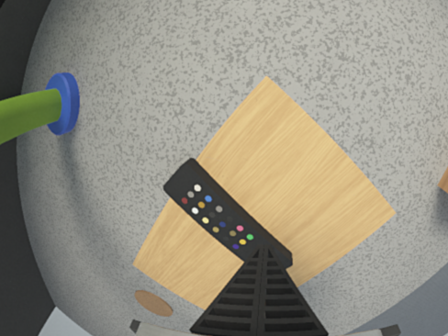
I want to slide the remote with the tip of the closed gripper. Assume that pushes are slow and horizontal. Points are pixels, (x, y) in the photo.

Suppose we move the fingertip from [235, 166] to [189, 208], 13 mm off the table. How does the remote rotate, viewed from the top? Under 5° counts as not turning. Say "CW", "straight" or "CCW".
CCW
